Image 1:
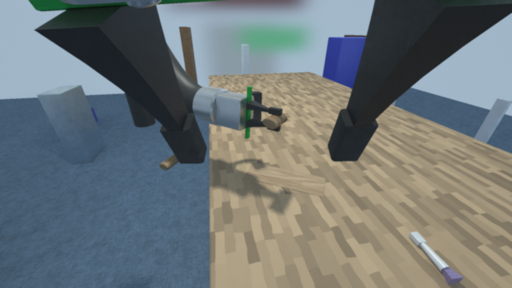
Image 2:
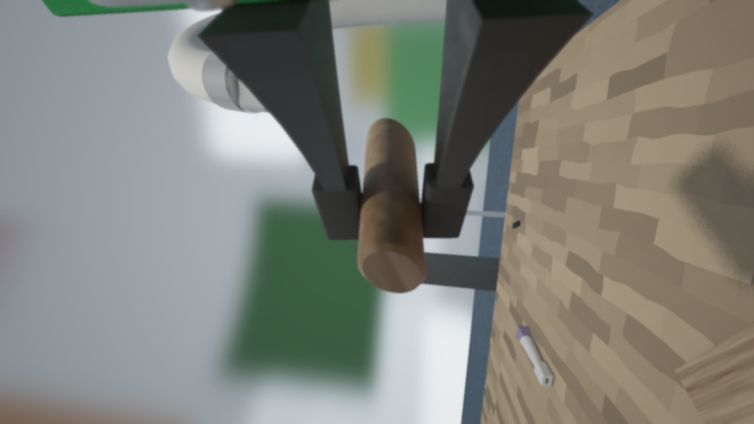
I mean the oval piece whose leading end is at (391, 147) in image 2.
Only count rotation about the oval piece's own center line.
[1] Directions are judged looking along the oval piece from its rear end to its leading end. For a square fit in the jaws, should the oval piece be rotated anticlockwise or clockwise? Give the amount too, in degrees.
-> 13.2° clockwise
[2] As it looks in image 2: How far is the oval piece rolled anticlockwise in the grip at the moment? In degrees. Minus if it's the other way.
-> 13.2
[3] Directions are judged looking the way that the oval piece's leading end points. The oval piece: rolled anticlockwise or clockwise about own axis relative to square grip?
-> anticlockwise
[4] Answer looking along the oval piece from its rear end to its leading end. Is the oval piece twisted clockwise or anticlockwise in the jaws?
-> anticlockwise
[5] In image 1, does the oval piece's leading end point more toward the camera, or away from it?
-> toward
